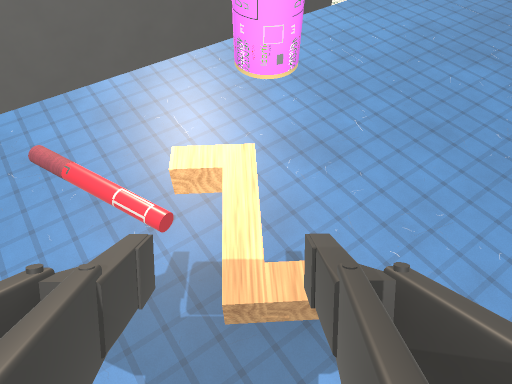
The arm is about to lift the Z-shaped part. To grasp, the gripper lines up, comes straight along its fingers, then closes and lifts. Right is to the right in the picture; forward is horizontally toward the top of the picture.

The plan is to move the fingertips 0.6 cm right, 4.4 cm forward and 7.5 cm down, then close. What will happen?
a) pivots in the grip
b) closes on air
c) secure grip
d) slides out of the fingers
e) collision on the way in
e

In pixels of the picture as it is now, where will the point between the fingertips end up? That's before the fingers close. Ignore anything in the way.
(247, 261)
